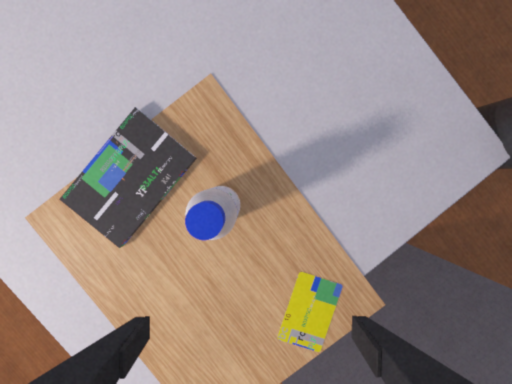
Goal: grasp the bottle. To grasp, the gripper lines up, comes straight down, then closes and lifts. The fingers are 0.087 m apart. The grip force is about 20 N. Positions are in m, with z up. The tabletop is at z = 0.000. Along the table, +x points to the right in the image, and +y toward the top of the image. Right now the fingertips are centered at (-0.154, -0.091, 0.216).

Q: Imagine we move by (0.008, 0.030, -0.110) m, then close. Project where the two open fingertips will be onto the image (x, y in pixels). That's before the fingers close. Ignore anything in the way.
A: (207, 219) and (316, 219)

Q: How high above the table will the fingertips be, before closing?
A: 0.105 m

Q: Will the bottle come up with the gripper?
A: No.

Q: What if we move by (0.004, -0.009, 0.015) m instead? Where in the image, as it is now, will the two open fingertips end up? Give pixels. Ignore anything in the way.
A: (147, 368) and (373, 367)

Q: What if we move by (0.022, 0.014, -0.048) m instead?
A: (214, 262) and (361, 262)

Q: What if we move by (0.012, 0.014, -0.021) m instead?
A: (188, 278) and (361, 278)

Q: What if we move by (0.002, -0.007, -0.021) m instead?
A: (168, 319) and (340, 319)

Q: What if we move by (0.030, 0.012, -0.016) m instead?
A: (223, 285) and (402, 285)

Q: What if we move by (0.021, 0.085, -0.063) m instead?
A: (215, 143) and (353, 143)
